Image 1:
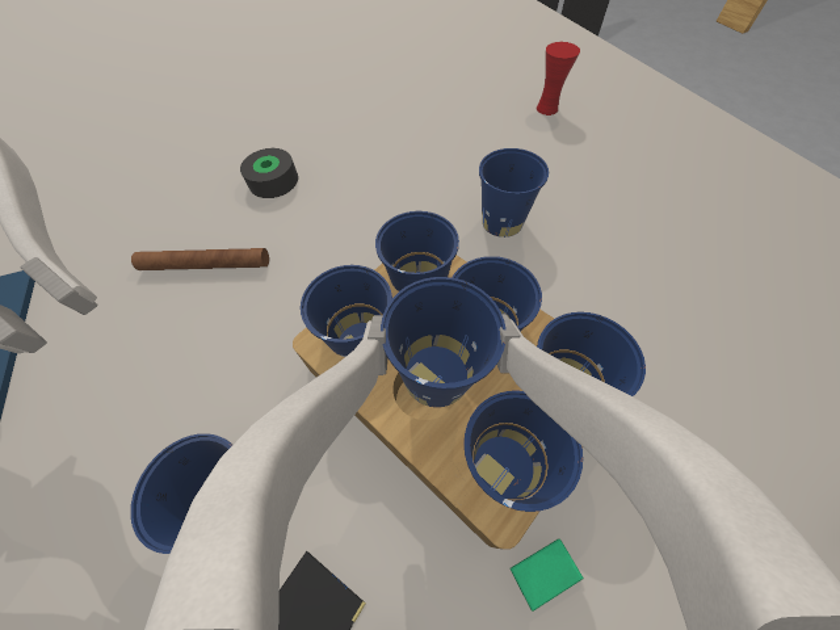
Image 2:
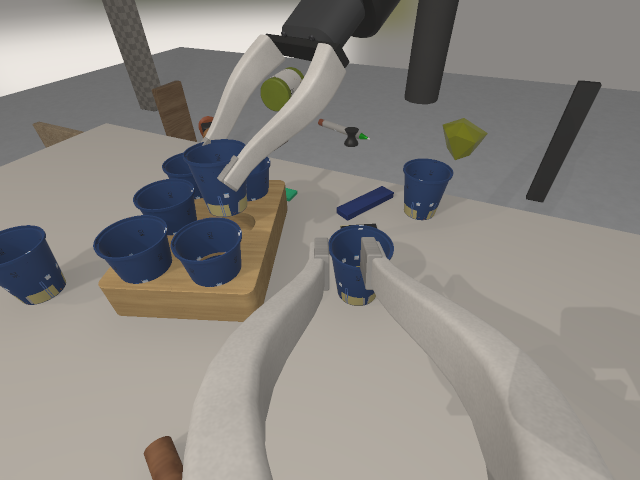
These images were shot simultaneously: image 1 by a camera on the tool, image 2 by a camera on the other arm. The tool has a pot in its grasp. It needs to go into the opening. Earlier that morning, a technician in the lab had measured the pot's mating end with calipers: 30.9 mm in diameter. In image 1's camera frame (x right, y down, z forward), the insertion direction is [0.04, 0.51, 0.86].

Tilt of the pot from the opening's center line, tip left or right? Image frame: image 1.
Left
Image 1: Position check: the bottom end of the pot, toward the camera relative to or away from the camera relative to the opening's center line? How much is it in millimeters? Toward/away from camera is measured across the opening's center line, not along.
0.6 mm away
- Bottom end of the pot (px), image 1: (436, 375)
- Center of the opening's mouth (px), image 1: (425, 387)
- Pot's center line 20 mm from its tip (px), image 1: (438, 358)
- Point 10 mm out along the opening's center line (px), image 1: (425, 380)
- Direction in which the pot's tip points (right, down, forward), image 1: [-0.01, 0.49, 0.87]
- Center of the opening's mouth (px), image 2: (235, 224)
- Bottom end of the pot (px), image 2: (228, 206)
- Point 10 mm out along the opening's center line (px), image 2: (233, 214)
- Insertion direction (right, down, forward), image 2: [0.01, 0.76, 0.65]
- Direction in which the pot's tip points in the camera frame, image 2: [0.02, 0.79, 0.61]
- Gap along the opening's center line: 15.1 mm
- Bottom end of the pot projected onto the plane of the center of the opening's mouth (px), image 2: (231, 221)
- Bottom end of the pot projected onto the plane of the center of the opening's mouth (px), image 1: (436, 386)
